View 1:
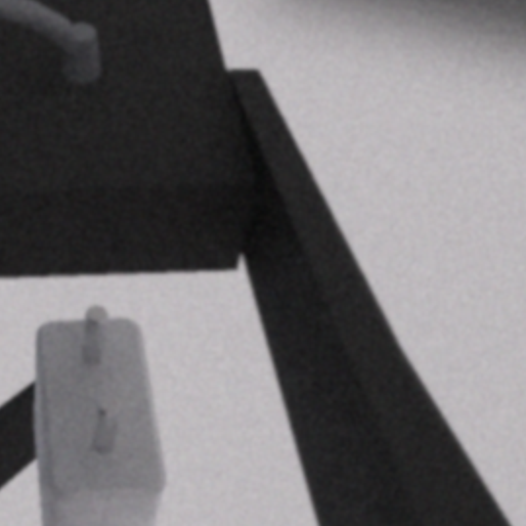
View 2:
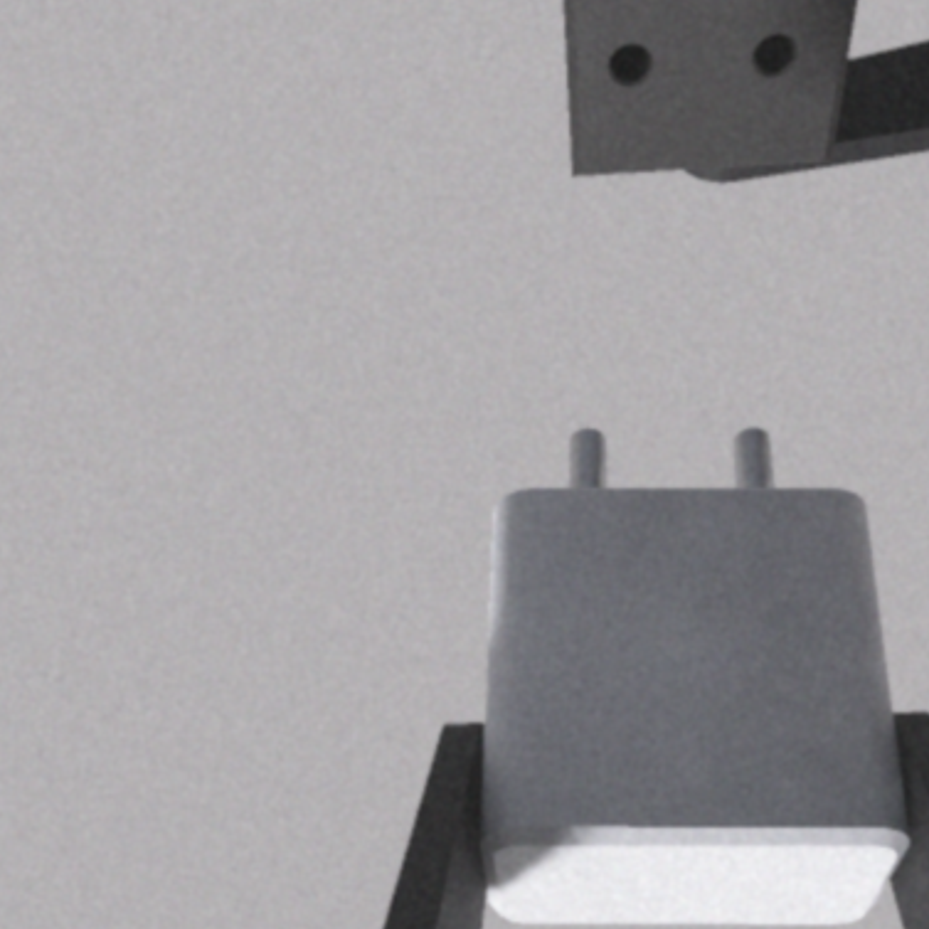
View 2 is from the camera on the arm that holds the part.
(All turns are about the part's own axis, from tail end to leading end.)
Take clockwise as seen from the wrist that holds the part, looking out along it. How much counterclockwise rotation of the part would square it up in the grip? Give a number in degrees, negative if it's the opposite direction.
3
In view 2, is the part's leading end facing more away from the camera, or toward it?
away
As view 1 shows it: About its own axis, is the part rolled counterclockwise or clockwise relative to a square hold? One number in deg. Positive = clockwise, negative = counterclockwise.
-3
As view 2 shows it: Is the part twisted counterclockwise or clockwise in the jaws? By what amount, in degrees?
clockwise, 3°
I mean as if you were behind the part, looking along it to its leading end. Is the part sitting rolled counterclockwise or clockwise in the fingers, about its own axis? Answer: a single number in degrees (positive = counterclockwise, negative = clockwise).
-3
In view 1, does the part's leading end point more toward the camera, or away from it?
toward
